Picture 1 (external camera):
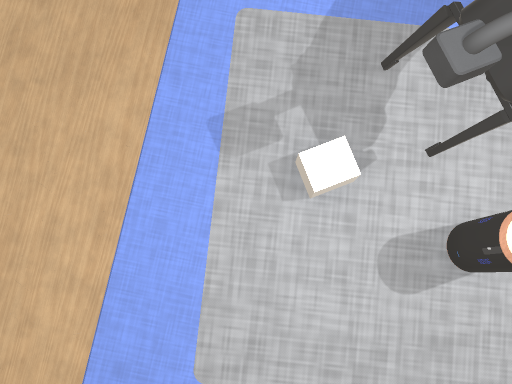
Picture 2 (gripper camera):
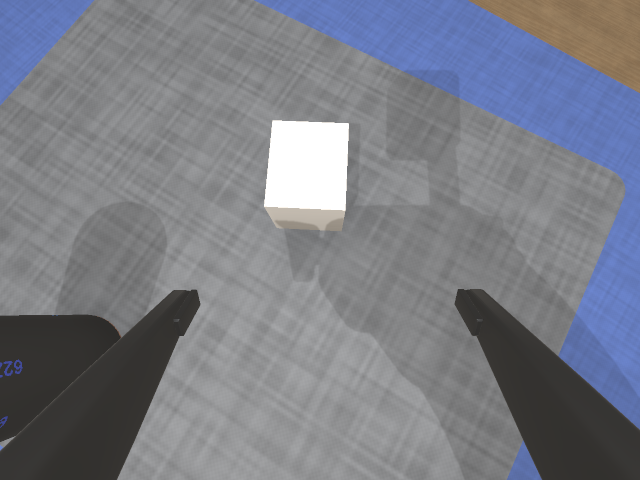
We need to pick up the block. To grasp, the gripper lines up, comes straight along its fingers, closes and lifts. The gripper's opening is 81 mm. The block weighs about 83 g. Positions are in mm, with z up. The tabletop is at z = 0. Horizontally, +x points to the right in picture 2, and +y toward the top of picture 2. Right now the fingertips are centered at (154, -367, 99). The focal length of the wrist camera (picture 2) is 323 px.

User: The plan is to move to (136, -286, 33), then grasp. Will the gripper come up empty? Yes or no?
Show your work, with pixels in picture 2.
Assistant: Open fingertips: (224, 160) and (365, 158)
Their height above the table: 33 mm
Way in: clear.
The fingers overlap it by 17 mm from their tips.
Width at the pads: 41 mm
Once gripped, the pads press on it head-on.
Weight: about 83 g
Center of mass: (309, 180)
The pads can hold that.
Answer: No

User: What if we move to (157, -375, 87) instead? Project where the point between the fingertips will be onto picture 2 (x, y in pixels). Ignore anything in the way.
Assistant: (335, 320)

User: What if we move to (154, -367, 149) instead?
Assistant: (326, 282)

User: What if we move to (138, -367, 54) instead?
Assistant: (292, 301)

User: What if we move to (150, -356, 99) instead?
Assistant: (316, 261)

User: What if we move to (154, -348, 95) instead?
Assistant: (326, 242)

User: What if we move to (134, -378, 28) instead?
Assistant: (289, 324)

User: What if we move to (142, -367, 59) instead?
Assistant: (299, 300)

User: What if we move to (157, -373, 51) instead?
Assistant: (333, 315)
